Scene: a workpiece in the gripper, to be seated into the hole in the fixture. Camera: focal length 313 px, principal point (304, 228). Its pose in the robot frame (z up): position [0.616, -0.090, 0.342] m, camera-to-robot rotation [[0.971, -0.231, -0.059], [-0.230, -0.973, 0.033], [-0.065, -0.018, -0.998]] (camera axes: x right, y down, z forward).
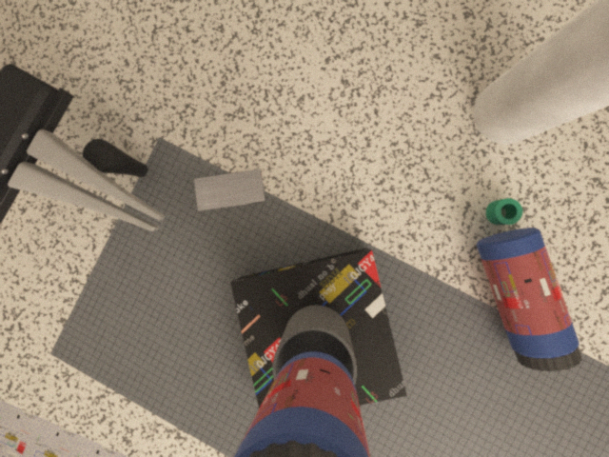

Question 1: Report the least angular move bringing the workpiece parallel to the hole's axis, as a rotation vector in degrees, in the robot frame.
[7, -1, 0]
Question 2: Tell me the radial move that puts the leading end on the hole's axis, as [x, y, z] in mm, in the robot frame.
[0.1, 4.8, 0.0]
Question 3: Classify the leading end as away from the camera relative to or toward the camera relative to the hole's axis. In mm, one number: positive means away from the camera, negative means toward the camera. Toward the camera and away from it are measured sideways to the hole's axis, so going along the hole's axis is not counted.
+4.6
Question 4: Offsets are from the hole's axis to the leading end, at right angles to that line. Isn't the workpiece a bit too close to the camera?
No
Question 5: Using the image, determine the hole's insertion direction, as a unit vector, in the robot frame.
[0.00, 0.00, -1.00]
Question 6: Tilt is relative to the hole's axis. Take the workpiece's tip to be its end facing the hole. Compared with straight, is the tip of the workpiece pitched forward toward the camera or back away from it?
The tip is pitched back away from the camera.
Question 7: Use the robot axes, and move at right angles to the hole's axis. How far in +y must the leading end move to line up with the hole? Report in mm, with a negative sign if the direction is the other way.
+4.8
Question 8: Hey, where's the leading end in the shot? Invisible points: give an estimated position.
(314, 394)
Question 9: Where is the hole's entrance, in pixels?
(314, 369)
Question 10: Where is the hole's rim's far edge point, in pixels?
(311, 409)
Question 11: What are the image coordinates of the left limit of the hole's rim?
(275, 365)
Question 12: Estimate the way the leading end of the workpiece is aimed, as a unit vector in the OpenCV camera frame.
[0.08, 0.14, 0.99]
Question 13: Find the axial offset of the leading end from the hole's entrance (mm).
25.7
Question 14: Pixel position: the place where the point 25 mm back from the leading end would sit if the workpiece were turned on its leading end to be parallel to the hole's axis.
(313, 416)
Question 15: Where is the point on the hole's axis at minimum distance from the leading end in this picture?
(312, 386)
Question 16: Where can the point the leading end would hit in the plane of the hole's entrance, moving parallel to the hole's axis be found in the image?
(315, 376)
